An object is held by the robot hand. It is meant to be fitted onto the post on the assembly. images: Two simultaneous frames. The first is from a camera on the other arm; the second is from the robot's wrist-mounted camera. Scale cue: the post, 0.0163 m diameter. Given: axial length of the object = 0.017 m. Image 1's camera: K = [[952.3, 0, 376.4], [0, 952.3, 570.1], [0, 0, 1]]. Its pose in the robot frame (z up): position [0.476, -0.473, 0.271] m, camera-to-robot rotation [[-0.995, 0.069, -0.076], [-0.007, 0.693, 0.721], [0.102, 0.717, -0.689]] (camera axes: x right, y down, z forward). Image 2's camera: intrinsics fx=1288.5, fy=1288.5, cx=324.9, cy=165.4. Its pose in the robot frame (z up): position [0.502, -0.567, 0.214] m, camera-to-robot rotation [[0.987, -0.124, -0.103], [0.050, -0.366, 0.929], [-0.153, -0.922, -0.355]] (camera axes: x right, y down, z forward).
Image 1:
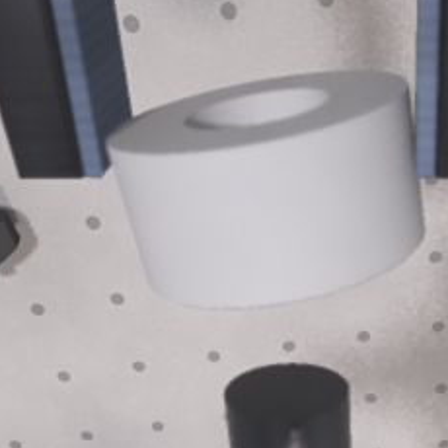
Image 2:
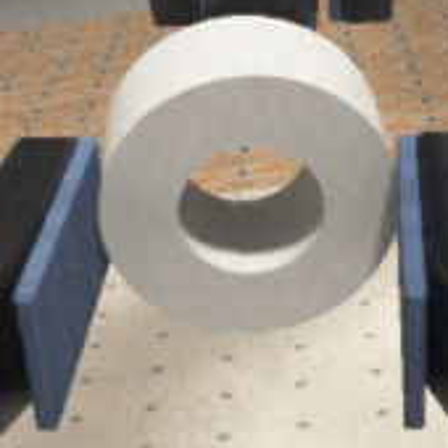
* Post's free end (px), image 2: [254, 49]
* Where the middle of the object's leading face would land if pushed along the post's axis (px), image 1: [294, 371]
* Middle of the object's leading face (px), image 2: [243, 142]
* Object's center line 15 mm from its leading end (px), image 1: [259, 123]
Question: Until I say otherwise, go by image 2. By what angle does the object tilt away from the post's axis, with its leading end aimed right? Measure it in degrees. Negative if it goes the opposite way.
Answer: -8
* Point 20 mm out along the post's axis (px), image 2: [241, 118]
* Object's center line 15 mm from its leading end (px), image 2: [250, 204]
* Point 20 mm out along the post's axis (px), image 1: [275, 235]
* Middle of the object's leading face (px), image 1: [286, 252]
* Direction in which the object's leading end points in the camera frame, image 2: [-0.11, -0.49, 0.86]
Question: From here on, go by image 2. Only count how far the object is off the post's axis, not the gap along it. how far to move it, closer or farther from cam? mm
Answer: closer, 5.6 mm
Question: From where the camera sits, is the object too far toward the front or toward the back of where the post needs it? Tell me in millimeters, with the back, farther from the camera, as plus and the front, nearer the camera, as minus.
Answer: +5.6 mm
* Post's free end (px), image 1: [286, 390]
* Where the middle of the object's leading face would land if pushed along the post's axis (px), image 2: [253, 86]
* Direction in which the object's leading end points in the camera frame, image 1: [0.15, 0.79, 0.60]
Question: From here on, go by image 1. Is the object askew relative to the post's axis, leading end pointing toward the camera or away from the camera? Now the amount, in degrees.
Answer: Toward, 1°
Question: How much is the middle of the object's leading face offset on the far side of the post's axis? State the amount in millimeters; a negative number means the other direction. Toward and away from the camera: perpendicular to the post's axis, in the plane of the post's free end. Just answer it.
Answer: +5.5
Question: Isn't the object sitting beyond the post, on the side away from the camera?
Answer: Yes
